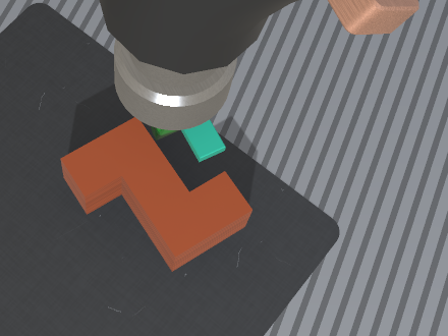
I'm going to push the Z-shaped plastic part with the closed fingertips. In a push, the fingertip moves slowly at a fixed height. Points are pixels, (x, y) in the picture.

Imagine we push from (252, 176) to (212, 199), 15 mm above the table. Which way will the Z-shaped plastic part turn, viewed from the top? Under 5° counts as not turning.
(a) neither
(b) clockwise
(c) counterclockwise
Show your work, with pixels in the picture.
In the picture, it goes mostly left.
The center of mass is at (154, 193).
The push's line passes below the center of mass.
Pushing left, below the center of mass, turns it clockwise.
Answer: b
